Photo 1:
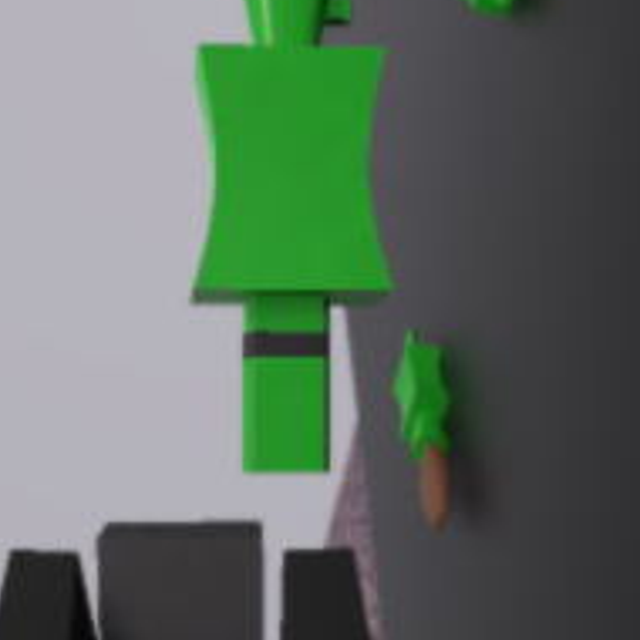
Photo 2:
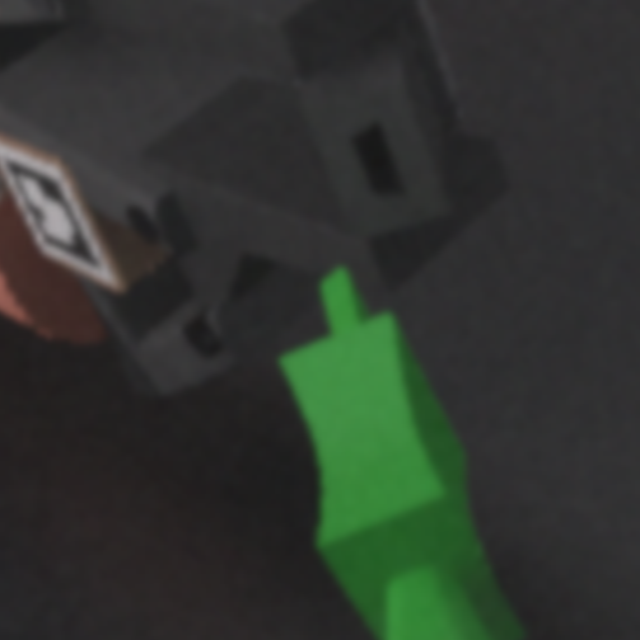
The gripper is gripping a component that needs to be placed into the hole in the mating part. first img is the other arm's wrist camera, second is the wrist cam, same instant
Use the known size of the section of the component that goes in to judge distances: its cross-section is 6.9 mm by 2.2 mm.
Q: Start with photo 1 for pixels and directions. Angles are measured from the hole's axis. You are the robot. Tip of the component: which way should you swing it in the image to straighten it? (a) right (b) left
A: a
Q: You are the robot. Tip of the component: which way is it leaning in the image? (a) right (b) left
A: b
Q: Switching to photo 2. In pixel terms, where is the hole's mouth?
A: [377, 162]
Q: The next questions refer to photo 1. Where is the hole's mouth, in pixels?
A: [182, 529]
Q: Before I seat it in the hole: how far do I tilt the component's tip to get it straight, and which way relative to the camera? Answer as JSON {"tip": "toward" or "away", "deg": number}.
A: {"tip": "away", "deg": 8}
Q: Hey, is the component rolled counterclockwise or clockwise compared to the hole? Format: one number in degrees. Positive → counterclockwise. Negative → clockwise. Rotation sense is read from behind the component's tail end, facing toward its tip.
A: 4
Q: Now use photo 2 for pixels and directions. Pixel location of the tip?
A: [346, 301]
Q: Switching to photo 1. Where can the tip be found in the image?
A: [287, 473]
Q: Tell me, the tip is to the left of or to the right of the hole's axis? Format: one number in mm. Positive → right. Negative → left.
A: 8.4
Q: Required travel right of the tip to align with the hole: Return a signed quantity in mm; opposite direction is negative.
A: -8.4
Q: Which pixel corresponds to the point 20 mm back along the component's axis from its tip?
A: [288, 222]
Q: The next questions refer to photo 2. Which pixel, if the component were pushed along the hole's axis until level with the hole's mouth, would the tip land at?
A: [346, 263]
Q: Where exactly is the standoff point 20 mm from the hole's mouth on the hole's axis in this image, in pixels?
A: [385, 312]
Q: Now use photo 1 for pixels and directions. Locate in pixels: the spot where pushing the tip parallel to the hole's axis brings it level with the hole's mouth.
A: [288, 539]
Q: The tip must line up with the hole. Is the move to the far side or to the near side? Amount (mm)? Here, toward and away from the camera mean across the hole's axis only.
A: 5.7 mm to the far side
